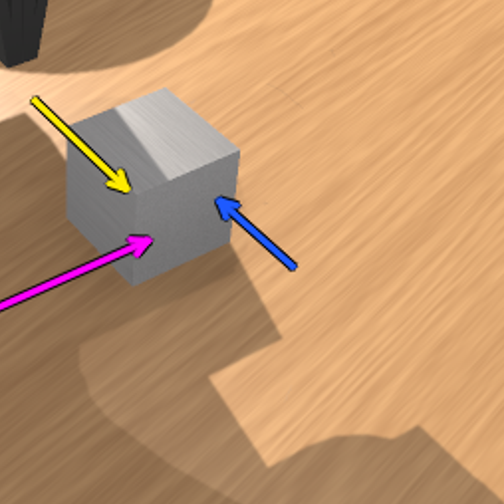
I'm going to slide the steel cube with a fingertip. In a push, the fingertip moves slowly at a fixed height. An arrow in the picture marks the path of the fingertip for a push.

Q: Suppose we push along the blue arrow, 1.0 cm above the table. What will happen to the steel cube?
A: It slides, and turns counterclockwise by about 15° (seen from above).
